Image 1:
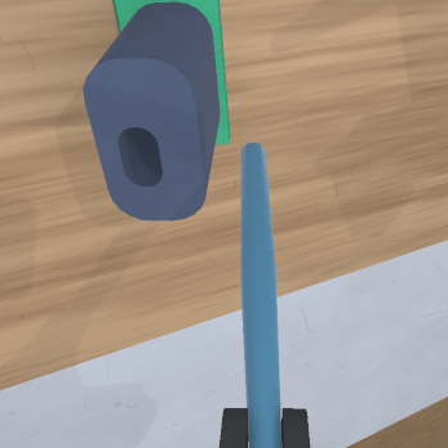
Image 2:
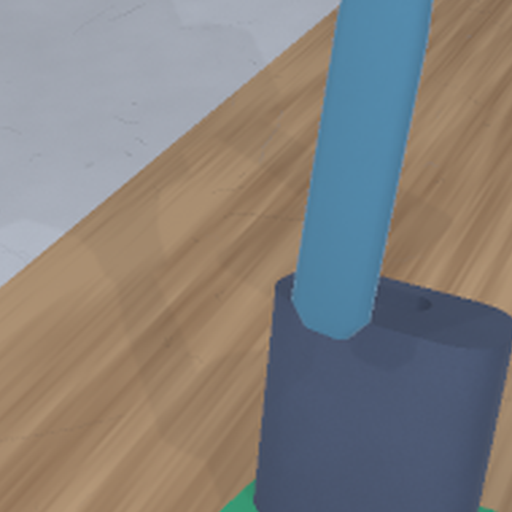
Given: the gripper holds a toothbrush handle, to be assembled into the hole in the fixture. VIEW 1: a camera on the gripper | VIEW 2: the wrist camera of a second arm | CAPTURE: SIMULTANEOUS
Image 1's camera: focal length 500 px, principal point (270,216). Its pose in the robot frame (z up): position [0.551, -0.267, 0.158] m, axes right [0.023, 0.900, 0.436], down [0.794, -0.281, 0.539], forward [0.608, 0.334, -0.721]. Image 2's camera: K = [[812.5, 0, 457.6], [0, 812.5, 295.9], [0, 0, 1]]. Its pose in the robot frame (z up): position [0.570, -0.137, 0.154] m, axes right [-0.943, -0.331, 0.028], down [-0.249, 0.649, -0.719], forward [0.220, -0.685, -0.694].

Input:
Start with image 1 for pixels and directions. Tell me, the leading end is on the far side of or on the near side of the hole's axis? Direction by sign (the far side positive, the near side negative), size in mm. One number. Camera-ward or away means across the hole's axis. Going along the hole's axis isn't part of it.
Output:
-9
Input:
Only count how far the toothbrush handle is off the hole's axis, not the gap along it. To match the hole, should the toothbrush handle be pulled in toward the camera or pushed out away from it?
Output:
Pushed out
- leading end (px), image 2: (326,329)
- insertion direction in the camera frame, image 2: [-0.17, 0.93, 0.33]
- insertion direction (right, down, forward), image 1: [0.00, -0.61, 0.79]
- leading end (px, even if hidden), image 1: (253,160)
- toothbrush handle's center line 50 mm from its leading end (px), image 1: (258,282)
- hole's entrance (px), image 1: (140,158)
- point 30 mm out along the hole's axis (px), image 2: (410,155)
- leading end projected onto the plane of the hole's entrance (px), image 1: (253,155)
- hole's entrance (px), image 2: (388,296)
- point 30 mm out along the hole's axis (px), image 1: (113,225)
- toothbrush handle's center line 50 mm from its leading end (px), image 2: (380,37)
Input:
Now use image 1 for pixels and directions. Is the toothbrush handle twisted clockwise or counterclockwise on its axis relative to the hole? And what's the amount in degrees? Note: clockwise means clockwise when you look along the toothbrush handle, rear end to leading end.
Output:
clockwise, 2°
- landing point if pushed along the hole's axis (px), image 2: (325,344)
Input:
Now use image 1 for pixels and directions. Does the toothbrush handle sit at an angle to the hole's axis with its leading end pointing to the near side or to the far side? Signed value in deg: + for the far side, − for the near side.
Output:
+5
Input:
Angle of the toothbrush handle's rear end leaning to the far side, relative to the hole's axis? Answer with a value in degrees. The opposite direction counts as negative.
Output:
-5
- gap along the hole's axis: 3 mm
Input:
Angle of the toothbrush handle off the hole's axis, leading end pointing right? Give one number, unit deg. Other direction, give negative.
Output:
-1
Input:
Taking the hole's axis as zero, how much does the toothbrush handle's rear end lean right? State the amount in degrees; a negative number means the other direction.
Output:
+1
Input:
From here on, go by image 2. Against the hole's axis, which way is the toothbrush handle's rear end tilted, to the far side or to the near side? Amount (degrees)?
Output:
near side, 4°
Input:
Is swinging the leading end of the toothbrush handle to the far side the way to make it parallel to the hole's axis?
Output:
no
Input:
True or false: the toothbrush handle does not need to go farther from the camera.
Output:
False
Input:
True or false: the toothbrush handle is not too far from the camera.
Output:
True
